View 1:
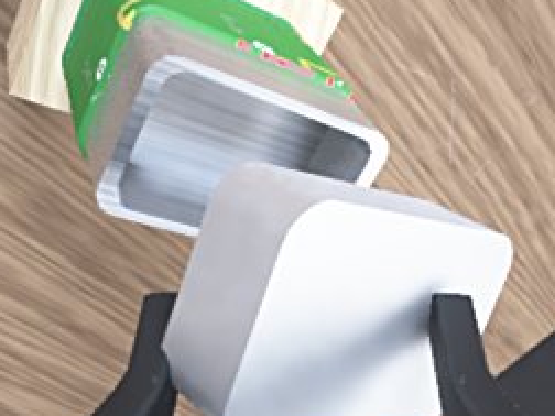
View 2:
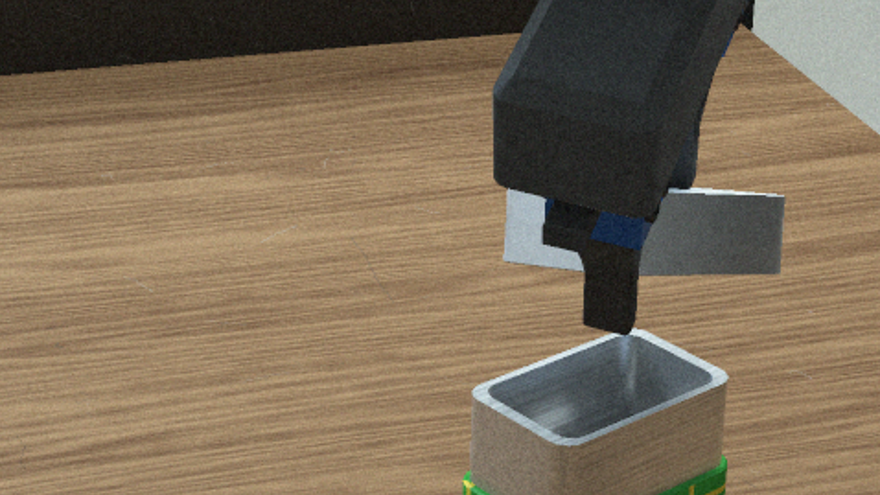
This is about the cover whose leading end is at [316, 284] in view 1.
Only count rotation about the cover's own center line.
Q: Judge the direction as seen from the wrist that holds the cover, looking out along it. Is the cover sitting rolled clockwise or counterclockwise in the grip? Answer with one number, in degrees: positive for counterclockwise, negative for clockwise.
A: -25
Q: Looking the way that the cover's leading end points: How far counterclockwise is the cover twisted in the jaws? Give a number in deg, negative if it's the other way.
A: -25
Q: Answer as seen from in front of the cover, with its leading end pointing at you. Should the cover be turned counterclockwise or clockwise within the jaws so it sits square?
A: Clockwise
